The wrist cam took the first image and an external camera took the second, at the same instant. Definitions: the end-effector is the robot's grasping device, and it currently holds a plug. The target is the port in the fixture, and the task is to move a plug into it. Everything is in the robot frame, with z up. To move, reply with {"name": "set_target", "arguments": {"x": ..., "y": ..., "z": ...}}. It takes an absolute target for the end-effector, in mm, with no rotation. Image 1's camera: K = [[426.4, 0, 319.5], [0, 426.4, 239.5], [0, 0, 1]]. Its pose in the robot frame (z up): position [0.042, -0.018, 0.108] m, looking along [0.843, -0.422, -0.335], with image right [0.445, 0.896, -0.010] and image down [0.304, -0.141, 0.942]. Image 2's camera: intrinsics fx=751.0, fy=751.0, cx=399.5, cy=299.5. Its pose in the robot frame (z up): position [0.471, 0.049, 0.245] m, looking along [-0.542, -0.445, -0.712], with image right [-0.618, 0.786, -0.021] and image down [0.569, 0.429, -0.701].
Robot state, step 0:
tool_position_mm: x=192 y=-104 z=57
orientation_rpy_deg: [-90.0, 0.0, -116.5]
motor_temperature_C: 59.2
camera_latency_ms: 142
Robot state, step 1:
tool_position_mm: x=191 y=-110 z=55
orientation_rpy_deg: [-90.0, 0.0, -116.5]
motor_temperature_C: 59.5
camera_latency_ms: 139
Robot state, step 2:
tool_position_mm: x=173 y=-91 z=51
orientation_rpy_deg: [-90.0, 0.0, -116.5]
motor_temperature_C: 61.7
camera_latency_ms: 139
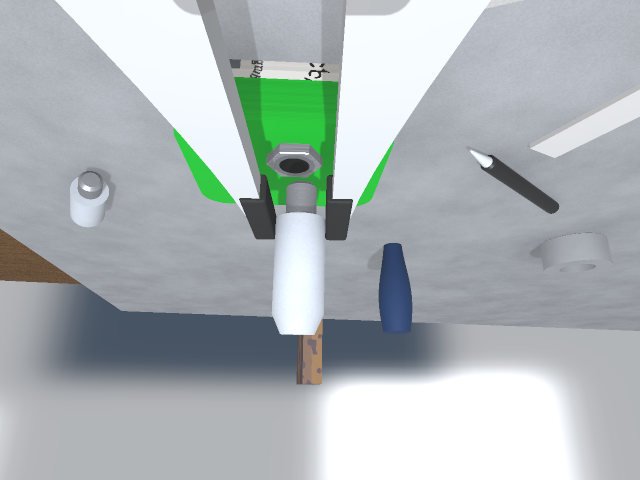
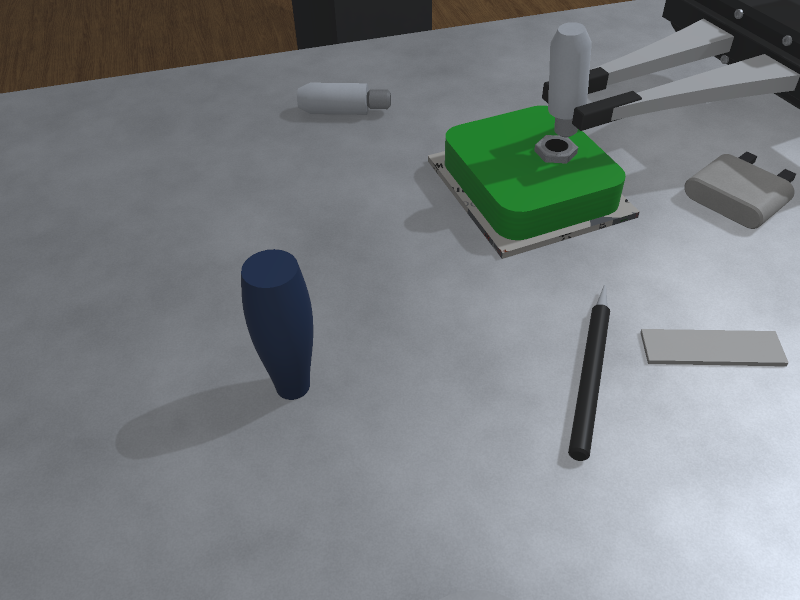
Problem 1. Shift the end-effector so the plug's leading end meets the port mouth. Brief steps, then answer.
Now at x=173 y=-91 z=51
Move by x=0 y=-4 z=-9
x: 173 + 0 = 173
y: -91 - 4 = -95
z: 51 - 9 = 42
Answer: {"name": "set_target", "arguments": {"x": 173, "y": -95, "z": 42}}
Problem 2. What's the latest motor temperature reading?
61.7 C
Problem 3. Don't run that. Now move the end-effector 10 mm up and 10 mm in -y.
{"name": "set_target", "arguments": {"x": 173, "y": -101, "z": 61}}
